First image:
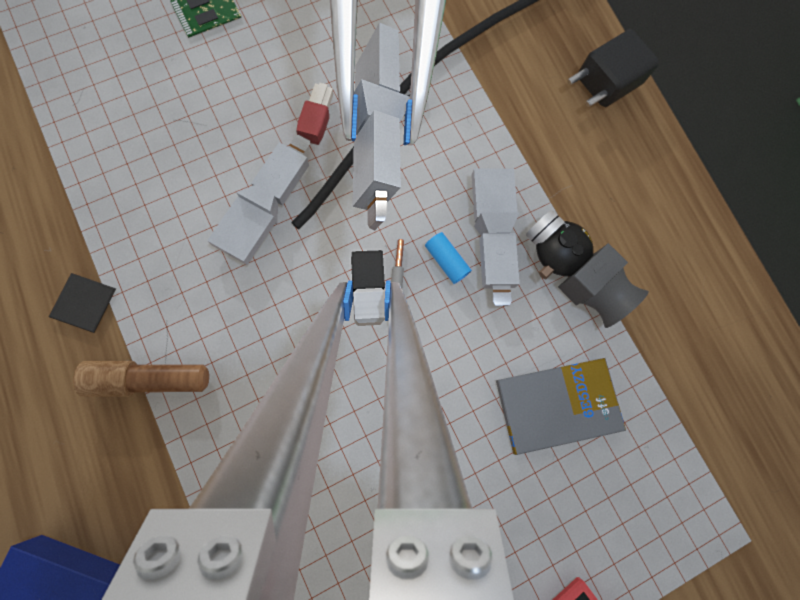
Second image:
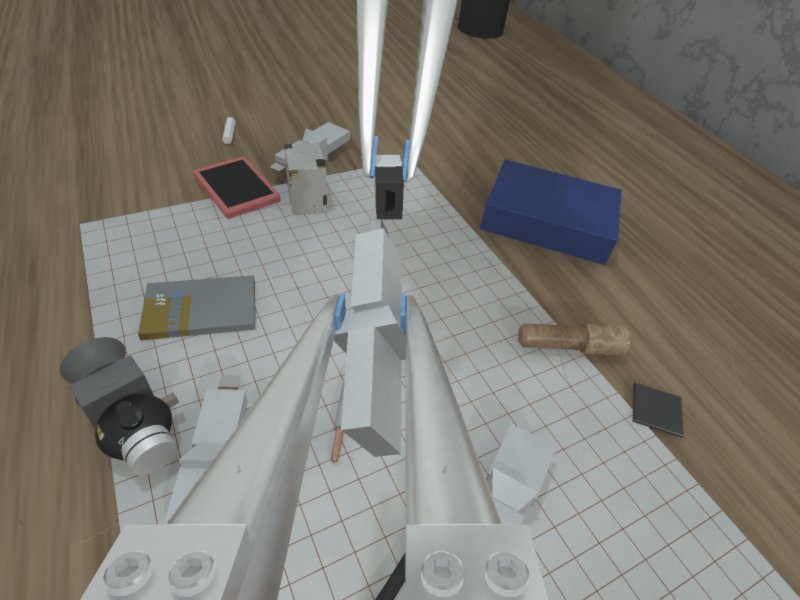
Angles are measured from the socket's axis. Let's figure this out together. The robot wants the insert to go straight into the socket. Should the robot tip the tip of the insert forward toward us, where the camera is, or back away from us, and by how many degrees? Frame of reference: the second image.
Back away from us, 14 degrees.

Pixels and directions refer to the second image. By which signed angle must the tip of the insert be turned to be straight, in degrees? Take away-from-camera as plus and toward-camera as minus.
+14°

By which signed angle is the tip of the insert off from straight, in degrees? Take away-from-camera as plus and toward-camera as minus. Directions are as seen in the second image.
-14°

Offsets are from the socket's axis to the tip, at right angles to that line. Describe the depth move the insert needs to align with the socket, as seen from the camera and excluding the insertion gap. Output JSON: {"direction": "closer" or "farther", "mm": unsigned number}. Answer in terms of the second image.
{"direction": "closer", "mm": 2.9}

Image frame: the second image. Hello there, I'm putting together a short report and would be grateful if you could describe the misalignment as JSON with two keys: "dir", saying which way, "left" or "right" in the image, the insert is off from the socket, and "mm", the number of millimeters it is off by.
{"dir": "left", "mm": 4.7}

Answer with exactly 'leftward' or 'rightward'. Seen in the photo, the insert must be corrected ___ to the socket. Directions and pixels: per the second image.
rightward

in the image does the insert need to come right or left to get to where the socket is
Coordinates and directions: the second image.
right

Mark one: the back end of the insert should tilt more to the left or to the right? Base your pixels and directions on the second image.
right

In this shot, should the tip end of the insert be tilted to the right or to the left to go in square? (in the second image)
It should be tilted to the left.

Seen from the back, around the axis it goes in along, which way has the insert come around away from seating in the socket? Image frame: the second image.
Counterclockwise

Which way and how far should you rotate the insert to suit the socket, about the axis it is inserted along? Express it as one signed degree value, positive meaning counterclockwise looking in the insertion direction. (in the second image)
-22°
